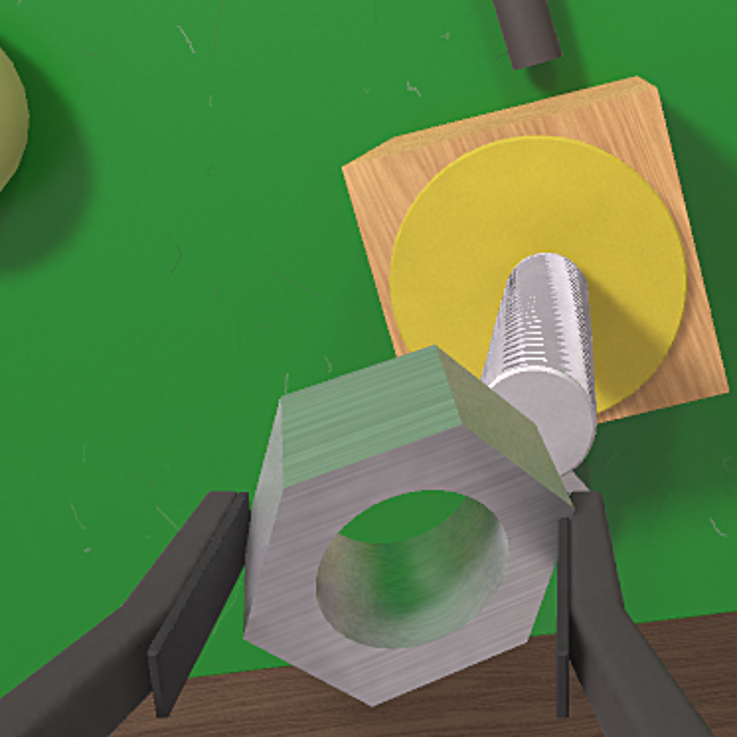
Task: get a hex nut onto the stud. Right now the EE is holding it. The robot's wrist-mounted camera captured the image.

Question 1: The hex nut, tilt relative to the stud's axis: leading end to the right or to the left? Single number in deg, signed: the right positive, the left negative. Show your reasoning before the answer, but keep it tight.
Leading end at (395, 474)
20 mm back along its center line: (414, 569)
If it were straight, that would be at (365, 547)
The difference has a component of 52.0 px to the right
At about 7.76 px/mm, that's 52.0 / 7.76 = 6.7 mm
Its tail end leans asin(6.7 / 20) = 20° that way, so its leading end points to the left
=> -20
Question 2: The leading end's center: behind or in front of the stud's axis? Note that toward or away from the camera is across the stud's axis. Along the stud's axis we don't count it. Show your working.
Leading end at (395, 474), stud at (534, 426)
Gap along the axis ≈ 33.1 mm
Pushed straight on, it lands at (428, 390)
Its miss has a component of 11.7 px toward the viewer
Scale that way ≈ 5.13 px/mm
Offset = 11.7 / 5.13 = 2.3 mm
=> In front
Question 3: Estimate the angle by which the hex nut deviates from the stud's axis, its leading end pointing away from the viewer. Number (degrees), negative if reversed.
-7
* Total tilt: 21 degrees
